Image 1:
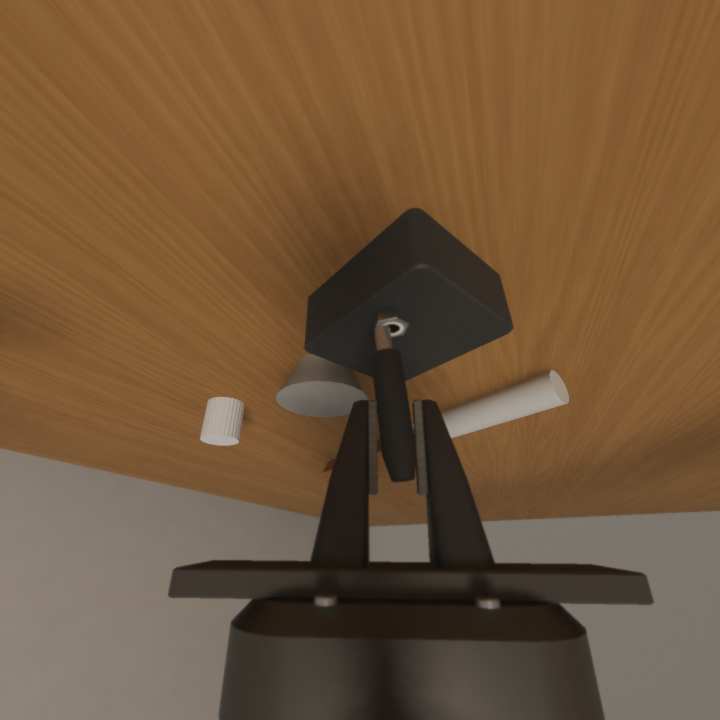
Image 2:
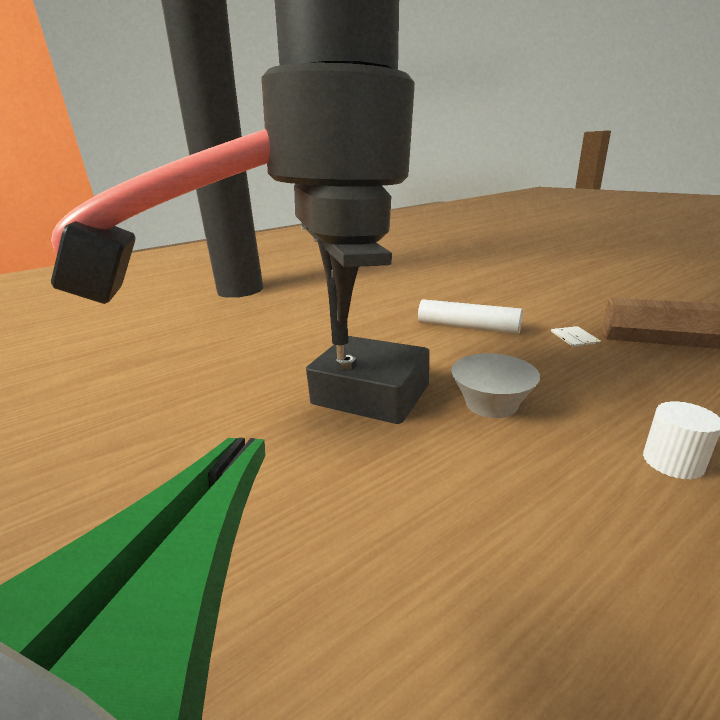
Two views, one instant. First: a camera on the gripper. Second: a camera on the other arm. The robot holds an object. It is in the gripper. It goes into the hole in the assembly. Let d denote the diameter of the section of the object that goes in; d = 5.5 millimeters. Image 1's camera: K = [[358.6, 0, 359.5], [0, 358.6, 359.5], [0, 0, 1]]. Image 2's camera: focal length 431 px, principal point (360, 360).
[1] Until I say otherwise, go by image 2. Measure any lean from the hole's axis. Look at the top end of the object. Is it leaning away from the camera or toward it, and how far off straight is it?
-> Away from the camera, 5 degrees
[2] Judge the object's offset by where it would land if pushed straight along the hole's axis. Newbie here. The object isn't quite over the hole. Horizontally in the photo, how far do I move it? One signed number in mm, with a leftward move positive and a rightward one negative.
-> -2.7 mm
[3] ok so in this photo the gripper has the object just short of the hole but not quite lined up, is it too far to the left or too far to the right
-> too far to the left
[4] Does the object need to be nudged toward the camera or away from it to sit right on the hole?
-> Away from it
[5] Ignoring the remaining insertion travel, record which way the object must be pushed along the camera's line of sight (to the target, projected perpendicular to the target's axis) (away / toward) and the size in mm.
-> Away, 4.3 mm
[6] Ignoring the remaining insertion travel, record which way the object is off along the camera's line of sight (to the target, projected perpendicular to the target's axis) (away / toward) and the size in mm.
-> Toward, 4.3 mm
